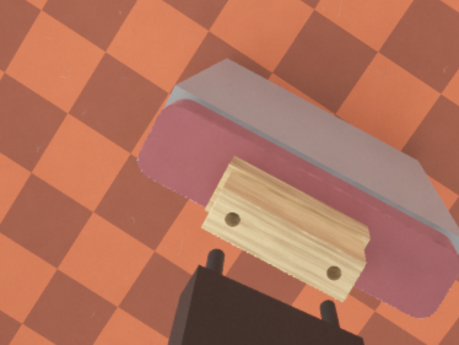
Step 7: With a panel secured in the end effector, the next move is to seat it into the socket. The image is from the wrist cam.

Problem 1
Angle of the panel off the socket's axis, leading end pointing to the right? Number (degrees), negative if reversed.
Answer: -9

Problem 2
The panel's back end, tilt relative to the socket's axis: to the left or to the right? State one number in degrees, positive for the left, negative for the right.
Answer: -9

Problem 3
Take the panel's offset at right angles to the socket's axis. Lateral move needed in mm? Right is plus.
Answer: 1.2 mm

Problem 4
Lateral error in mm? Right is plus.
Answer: -1.2 mm

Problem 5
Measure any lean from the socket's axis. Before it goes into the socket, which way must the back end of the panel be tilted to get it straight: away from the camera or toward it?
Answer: The back end must be tilted 3° toward the camera.

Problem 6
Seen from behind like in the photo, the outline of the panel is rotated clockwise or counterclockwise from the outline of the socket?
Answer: clockwise

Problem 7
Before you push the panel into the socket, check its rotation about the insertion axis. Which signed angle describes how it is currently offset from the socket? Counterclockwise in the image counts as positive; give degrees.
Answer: -2°

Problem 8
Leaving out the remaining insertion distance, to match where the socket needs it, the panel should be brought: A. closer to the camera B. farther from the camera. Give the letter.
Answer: A

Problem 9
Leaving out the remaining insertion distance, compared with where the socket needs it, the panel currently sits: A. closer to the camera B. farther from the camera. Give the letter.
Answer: B
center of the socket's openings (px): x=283, y=246
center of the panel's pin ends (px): x=273, y=280
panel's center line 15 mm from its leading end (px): x=274, y=320
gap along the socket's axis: 14.2 mm
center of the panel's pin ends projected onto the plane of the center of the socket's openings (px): x=278, y=254
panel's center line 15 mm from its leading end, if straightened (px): x=266, y=316
